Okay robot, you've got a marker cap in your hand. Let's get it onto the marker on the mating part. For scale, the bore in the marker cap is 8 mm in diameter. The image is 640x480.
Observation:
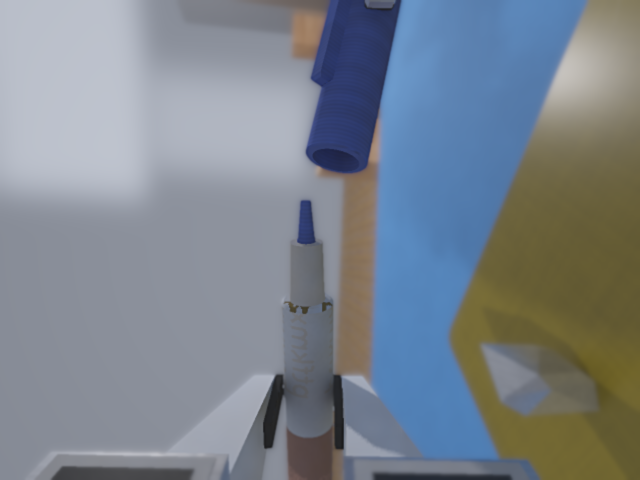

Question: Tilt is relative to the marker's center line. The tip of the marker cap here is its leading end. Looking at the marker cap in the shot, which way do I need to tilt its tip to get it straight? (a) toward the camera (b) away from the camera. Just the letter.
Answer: b
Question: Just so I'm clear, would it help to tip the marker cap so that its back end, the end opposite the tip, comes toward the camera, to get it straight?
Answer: Yes
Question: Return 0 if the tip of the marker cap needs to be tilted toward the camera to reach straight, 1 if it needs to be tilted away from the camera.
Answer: 1
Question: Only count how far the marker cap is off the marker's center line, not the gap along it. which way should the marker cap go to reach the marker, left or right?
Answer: left
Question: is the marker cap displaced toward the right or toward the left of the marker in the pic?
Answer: toward the right
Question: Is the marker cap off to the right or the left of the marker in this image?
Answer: The right
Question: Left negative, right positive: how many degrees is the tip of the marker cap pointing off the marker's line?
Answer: -13°
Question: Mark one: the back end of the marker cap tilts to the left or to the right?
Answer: right
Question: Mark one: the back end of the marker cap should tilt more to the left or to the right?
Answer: left
